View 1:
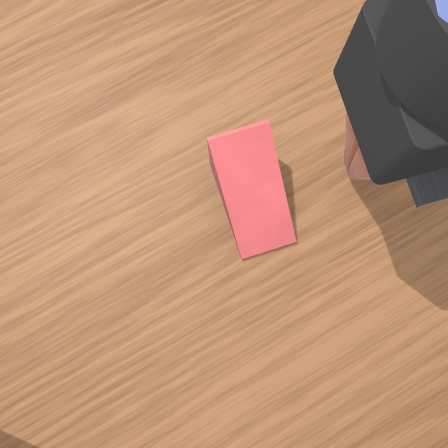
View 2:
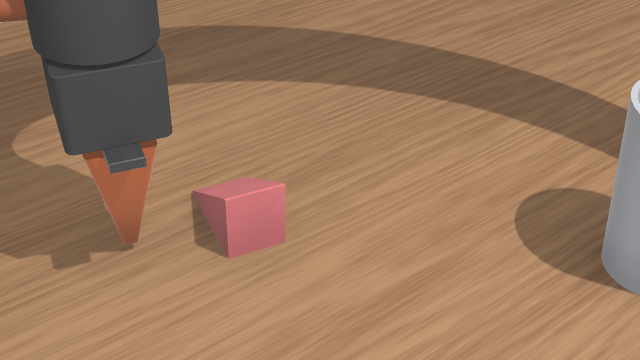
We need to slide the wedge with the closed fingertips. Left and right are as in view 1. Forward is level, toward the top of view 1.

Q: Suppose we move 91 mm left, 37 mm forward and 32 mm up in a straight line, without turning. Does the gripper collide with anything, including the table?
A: Yes.
